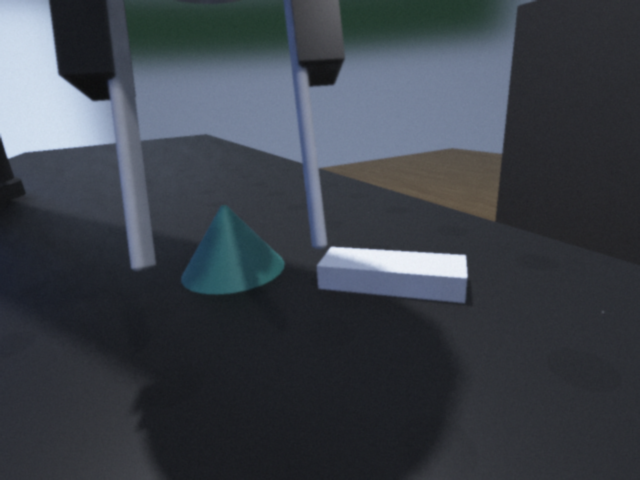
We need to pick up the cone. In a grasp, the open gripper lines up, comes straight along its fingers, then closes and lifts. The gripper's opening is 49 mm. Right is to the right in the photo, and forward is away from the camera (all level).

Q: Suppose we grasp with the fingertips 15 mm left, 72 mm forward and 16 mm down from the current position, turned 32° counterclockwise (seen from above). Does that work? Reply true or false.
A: false
